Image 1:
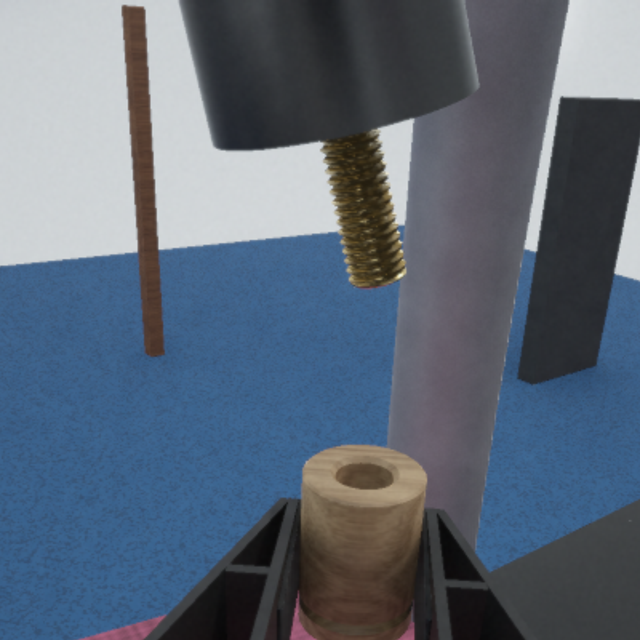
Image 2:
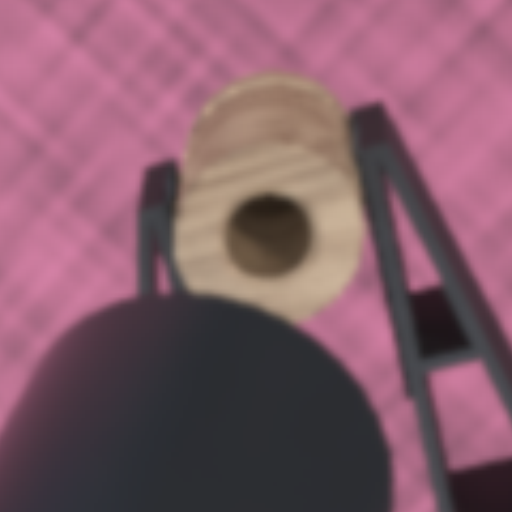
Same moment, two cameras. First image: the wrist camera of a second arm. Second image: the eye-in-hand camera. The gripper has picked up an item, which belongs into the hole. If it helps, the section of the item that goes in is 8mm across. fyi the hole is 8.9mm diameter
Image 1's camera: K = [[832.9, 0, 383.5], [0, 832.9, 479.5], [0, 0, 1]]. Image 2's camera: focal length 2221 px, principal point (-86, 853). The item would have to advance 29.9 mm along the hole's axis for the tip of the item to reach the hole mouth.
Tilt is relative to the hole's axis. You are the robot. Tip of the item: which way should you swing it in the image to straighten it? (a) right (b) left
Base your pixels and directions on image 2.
b
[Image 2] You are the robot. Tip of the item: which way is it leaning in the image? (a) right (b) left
a
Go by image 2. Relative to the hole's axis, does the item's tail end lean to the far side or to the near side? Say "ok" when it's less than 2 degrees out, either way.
far side
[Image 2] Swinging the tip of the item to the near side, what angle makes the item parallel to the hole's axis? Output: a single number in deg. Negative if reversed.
-7
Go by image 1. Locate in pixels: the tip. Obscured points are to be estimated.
(378, 278)
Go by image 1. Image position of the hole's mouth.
(365, 472)
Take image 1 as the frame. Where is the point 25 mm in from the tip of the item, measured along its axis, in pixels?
(336, 76)
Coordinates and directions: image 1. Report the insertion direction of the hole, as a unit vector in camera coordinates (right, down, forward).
[-0.08, 0.87, 0.49]
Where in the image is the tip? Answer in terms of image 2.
(265, 352)
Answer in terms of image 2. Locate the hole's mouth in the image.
(268, 239)
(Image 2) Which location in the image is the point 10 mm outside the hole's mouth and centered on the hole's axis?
(267, 273)
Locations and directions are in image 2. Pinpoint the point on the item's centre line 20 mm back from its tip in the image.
(203, 465)
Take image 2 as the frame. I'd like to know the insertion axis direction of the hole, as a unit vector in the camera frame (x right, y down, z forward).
[0.14, -0.56, 0.82]
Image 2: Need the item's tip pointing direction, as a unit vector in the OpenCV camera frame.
[0.37, -0.63, 0.68]
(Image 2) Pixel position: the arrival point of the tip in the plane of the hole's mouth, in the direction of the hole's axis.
(268, 241)
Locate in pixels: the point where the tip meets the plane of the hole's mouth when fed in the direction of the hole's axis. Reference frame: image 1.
(364, 473)
